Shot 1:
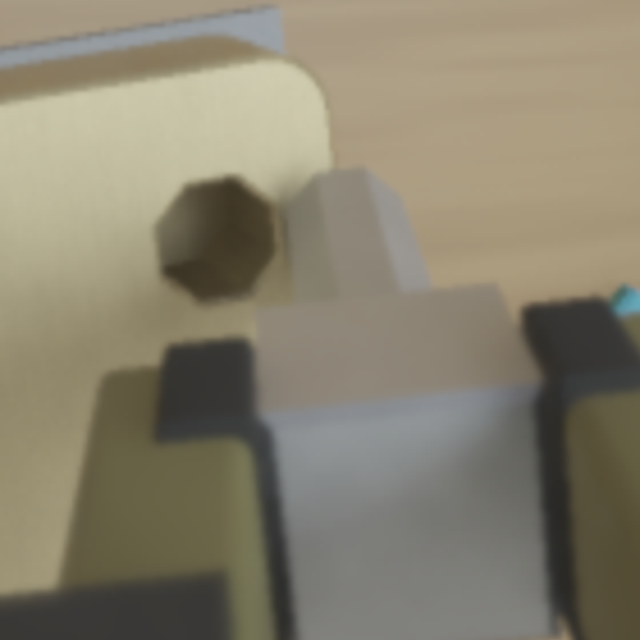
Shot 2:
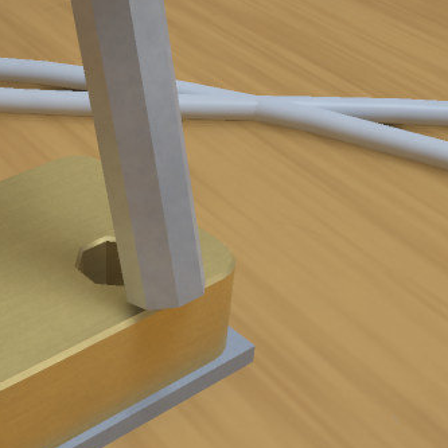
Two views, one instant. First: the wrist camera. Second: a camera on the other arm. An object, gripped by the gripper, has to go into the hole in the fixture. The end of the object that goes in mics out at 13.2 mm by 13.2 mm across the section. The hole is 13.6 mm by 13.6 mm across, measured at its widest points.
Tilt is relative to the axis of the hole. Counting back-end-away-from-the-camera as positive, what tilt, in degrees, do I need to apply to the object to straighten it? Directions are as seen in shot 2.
-13 degrees
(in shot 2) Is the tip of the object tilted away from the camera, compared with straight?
No
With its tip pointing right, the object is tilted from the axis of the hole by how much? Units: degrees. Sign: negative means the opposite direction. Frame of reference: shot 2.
11
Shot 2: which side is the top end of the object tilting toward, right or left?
left
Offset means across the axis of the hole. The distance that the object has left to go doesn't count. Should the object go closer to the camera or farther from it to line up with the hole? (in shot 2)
Farther
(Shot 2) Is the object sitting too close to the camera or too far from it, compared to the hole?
Too close
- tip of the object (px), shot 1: (345, 225)
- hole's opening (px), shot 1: (219, 241)
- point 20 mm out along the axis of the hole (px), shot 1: (274, 280)
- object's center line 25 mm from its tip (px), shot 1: (359, 285)
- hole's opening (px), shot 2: (116, 260)
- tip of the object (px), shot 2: (166, 291)
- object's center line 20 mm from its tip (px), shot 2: (148, 183)
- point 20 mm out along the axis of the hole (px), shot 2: (118, 167)
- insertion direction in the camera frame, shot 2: [0.01, 0.78, 0.63]
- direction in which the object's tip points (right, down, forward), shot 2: [0.19, 0.89, 0.41]
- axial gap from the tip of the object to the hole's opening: 2.1 mm
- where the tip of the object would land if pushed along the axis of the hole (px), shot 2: (166, 300)
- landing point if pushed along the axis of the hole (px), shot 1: (339, 221)
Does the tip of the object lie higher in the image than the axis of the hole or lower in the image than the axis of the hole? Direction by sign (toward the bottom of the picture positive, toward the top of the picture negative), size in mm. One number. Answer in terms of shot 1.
-1.3
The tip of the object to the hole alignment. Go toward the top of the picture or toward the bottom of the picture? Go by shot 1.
down
